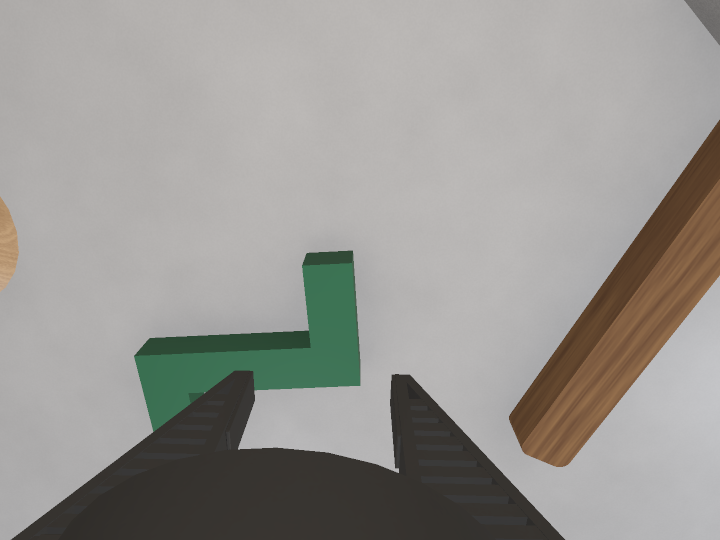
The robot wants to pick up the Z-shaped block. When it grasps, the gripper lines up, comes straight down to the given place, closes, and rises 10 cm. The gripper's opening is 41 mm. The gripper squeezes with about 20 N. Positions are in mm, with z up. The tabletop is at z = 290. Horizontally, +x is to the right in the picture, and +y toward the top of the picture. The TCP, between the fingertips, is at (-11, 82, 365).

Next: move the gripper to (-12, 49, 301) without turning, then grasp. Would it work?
No.

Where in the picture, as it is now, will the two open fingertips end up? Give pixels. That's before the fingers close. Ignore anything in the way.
(289, 364) and (380, 366)
